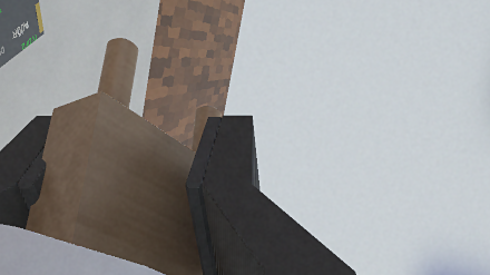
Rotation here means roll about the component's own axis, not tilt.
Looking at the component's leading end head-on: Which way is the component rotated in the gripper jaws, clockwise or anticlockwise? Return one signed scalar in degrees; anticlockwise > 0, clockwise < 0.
-27

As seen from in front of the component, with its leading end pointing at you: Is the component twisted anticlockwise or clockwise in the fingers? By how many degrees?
Clockwise, 27°

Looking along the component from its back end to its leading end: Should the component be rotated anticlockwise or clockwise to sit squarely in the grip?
Clockwise

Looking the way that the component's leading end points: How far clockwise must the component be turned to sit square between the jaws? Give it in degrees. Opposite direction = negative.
27
